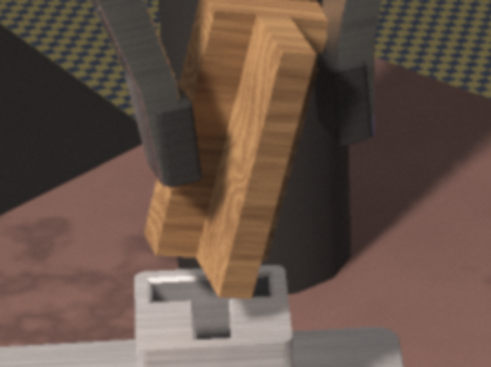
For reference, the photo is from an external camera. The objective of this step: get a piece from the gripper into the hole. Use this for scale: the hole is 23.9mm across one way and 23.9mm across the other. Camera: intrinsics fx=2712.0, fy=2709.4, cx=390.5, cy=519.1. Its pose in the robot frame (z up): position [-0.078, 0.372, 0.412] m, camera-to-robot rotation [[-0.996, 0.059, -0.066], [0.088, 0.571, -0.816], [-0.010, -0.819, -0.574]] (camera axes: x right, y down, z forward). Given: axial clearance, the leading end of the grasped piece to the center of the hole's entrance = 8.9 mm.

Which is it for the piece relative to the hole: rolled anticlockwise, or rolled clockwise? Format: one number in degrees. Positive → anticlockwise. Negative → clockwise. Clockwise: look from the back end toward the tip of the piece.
+15

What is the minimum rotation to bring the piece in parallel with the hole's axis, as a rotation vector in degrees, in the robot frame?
[-1, 15, 0]

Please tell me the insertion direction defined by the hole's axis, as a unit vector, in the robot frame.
[0.00, 0.00, -1.00]

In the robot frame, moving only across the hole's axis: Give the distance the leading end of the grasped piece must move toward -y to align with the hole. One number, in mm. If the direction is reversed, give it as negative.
-0.1

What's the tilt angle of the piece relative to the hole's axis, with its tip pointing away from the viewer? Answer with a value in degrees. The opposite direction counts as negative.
-1

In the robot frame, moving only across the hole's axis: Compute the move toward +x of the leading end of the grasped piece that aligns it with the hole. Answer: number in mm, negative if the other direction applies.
+1.4

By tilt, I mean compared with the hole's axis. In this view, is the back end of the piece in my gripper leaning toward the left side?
No

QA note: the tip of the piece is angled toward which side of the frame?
Left

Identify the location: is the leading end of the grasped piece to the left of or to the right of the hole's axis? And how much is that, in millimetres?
Right, 1.4 mm

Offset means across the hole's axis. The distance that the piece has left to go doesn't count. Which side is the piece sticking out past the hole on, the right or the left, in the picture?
right
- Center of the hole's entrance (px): (212, 306)
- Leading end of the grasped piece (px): (217, 266)
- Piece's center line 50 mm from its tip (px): (275, 37)
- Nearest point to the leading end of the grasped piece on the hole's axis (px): (209, 267)
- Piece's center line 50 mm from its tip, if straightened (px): (204, 33)
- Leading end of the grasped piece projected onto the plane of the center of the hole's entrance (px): (219, 305)
